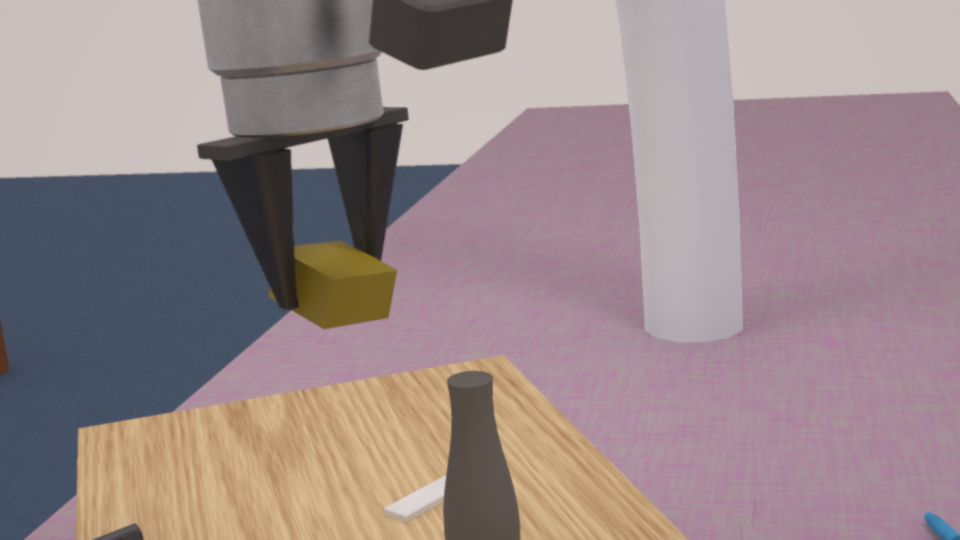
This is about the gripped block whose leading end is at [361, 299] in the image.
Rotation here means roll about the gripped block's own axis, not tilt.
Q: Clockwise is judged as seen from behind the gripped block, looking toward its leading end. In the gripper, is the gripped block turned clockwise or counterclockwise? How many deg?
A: 9° counterclockwise
